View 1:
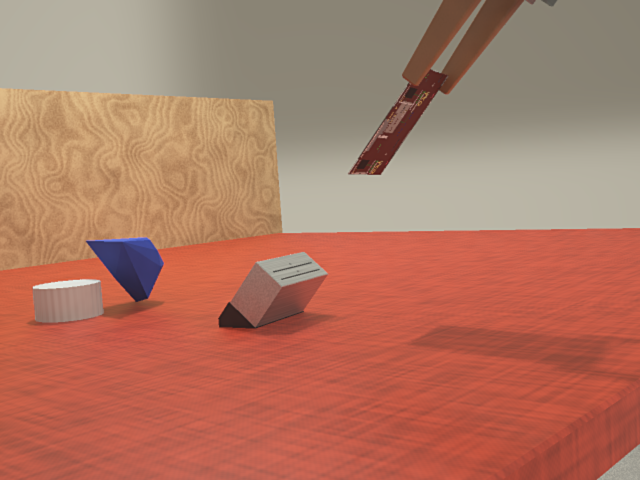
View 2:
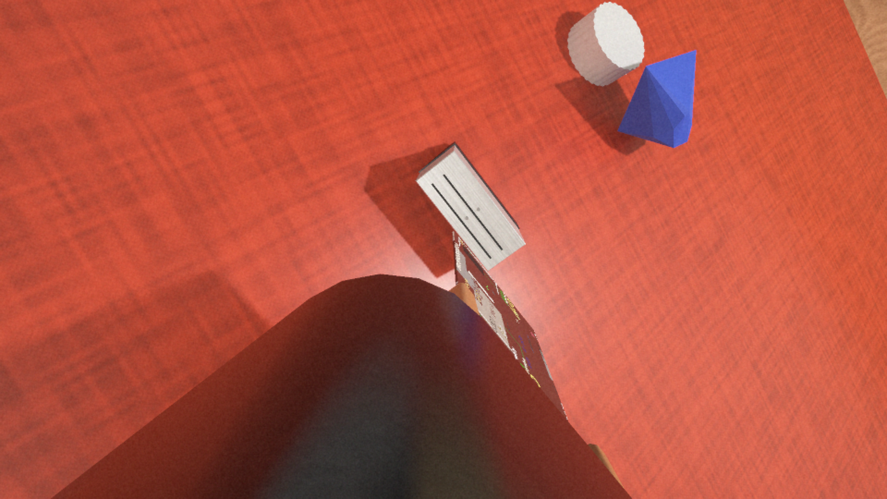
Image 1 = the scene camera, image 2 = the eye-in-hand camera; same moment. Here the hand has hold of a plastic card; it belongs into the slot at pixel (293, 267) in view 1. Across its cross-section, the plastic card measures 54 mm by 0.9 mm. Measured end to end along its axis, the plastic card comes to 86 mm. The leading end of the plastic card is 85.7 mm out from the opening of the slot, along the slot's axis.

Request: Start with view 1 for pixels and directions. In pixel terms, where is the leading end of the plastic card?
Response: [364, 174]

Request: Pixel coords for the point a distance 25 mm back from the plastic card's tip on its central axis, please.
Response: [384, 145]

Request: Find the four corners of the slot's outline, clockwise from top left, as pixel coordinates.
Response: [273, 271], [310, 262], [311, 263], [274, 272]

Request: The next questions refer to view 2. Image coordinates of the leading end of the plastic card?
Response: [494, 282]

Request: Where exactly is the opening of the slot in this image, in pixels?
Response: [473, 213]

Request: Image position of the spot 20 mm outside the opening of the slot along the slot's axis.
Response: [474, 220]

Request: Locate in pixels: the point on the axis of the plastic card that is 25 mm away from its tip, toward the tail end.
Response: [500, 307]

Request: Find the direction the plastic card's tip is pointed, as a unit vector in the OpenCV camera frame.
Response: [0.00, -0.30, 0.96]

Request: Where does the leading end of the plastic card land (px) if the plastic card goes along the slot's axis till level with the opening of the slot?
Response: [483, 231]

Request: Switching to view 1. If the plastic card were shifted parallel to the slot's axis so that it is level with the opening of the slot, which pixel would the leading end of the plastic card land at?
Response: [303, 266]

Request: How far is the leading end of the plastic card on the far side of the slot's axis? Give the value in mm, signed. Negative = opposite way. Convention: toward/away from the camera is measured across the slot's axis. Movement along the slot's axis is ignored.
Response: 11

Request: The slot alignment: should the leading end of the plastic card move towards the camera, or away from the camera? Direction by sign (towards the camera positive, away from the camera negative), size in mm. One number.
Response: 11

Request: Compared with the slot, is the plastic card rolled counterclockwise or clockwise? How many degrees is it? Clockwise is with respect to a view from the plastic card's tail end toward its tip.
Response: 0°

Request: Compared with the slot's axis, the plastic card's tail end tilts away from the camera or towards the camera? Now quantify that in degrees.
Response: 2° away

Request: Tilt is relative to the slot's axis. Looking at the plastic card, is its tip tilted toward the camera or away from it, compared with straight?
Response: toward

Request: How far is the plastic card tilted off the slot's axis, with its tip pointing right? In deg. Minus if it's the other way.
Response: 0
